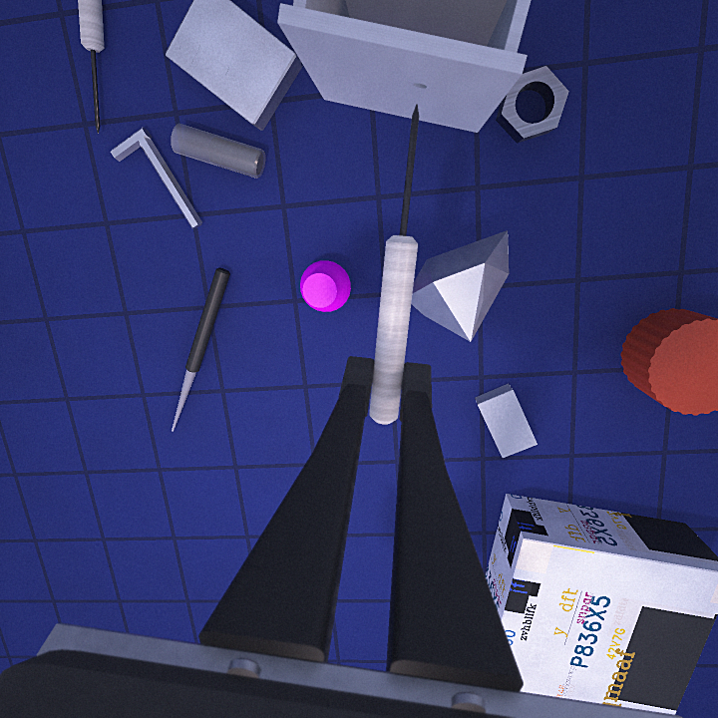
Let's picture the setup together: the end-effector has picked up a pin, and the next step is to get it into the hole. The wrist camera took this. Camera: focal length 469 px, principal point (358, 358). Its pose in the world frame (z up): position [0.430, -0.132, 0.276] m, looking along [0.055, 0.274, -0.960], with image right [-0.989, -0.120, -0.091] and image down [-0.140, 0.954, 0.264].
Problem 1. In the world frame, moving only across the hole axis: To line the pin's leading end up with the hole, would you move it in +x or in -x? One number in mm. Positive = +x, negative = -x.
0.2
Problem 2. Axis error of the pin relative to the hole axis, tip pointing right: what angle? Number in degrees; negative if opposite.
-7
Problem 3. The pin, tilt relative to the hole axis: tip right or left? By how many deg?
left, 7°
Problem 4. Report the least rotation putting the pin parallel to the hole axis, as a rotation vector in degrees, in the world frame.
[0, 0, -7]
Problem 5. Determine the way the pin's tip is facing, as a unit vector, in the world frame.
[0.04, -1.00, 0.00]
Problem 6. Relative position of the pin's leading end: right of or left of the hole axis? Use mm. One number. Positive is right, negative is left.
0.2
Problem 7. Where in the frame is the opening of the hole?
(420, 85)
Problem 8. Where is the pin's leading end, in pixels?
(416, 103)
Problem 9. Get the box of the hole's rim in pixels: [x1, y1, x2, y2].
[413, 83, 426, 88]
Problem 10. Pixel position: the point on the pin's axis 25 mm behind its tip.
(407, 195)
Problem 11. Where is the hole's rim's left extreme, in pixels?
(413, 84)
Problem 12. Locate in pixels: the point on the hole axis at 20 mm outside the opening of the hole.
(403, 160)
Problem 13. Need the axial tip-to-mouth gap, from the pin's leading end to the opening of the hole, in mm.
4.6 mm
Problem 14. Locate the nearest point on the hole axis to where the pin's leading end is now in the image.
(416, 103)
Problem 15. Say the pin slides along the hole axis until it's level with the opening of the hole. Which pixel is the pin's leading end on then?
(420, 86)
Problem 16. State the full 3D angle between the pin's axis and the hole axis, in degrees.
7°
